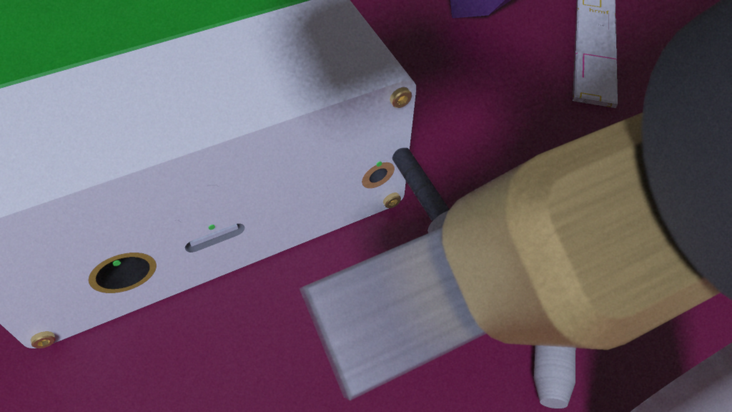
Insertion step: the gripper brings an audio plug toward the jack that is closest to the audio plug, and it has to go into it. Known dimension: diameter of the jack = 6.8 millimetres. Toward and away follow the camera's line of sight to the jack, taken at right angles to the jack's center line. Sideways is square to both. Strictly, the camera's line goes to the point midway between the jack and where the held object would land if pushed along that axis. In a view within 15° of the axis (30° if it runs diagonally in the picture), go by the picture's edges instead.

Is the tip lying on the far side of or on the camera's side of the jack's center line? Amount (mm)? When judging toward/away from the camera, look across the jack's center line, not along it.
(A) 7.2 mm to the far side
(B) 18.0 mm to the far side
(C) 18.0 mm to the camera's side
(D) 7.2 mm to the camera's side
D
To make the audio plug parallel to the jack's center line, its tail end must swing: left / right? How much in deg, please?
right, 1°
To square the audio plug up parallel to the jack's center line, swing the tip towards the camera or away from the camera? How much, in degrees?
towards, 1°
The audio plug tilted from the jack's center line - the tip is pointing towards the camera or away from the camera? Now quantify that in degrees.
away, 1°
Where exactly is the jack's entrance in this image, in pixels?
[378, 175]
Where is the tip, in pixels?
[399, 152]
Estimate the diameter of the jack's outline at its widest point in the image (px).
20 px
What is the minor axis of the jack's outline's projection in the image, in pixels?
11 px
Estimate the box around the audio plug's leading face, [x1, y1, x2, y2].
[393, 147, 405, 157]
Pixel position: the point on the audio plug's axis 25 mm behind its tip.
[437, 210]
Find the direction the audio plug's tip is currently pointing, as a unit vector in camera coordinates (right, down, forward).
[-0.42, -0.73, 0.54]
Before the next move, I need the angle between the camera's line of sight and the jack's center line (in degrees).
57°
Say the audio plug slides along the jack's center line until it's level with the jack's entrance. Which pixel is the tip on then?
[396, 148]
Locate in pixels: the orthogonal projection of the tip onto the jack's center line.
[381, 179]
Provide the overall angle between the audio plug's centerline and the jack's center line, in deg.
2°
